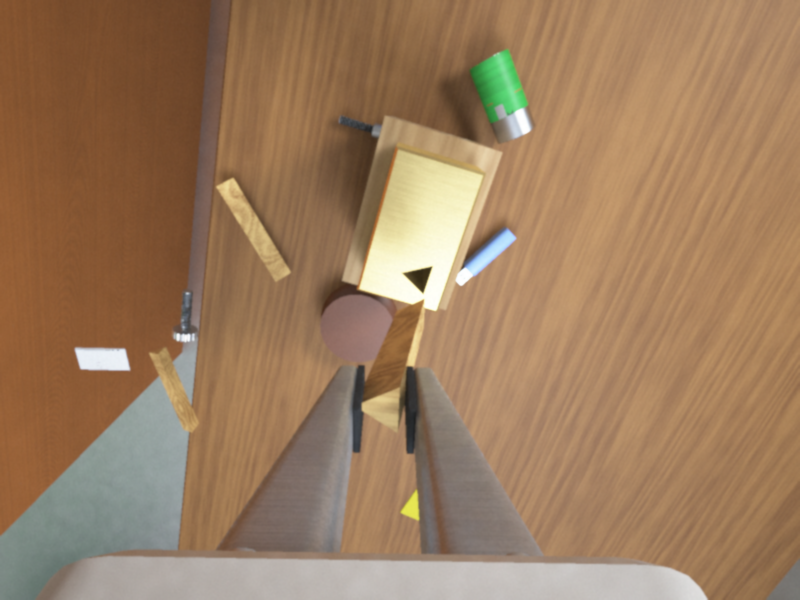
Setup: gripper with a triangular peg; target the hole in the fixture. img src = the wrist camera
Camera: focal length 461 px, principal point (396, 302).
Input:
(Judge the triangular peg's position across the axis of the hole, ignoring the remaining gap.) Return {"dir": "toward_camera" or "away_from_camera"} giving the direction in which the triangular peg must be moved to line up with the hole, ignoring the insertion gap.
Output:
{"dir": "toward_camera"}

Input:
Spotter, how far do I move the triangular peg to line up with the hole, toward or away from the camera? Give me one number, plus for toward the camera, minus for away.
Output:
+2.7 mm
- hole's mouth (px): (419, 278)
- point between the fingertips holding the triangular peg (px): (385, 385)
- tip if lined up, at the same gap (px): (420, 306)

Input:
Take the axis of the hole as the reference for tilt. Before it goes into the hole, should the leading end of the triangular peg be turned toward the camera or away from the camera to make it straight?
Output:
toward

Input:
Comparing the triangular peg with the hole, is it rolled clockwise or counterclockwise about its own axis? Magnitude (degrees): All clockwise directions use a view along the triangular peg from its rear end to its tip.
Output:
counterclockwise, 14.3°

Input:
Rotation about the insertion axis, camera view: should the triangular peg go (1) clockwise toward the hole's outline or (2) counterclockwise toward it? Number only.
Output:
1
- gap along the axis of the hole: 36.8 mm
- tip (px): (415, 312)

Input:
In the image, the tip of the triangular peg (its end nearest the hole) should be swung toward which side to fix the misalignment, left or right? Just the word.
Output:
left
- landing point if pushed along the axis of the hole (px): (414, 283)
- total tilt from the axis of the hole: 7.4°
